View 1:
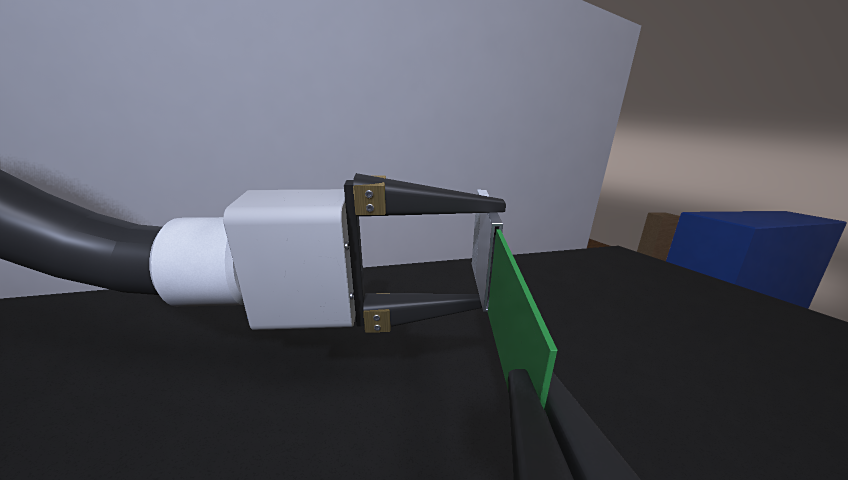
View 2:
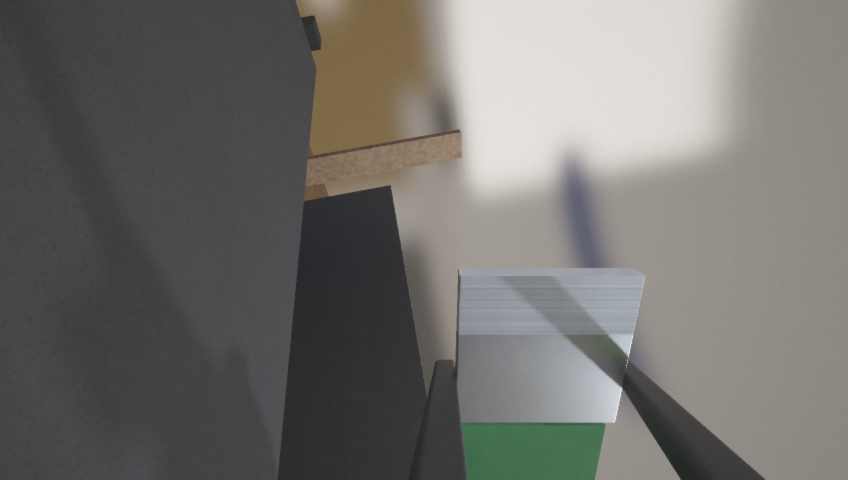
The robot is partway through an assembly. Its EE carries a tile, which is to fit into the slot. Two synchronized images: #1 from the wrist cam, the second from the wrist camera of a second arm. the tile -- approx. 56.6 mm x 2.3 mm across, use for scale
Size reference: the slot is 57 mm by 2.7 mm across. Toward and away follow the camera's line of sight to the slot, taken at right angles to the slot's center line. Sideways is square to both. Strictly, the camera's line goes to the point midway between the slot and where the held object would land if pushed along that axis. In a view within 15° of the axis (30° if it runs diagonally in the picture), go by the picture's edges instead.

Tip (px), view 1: [493, 273]
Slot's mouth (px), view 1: [492, 270]
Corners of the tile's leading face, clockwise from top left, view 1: [496, 229], [500, 229], [491, 312], [487, 312]
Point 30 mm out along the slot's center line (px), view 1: [502, 300]
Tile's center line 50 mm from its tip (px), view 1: [512, 329]
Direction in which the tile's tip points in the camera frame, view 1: [0.00, -0.44, 0.90]
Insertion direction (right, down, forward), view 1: [0.00, -0.44, 0.90]
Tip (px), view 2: [531, 422]
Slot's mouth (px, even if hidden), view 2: [532, 416]
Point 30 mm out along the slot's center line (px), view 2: [525, 474]
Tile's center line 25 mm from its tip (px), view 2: [526, 470]
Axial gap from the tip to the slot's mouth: 3 mm
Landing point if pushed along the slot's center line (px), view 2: [532, 416]
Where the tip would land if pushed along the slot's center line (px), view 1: [492, 270]

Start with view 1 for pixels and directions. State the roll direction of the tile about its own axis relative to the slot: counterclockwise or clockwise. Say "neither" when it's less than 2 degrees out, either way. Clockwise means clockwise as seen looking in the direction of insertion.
neither
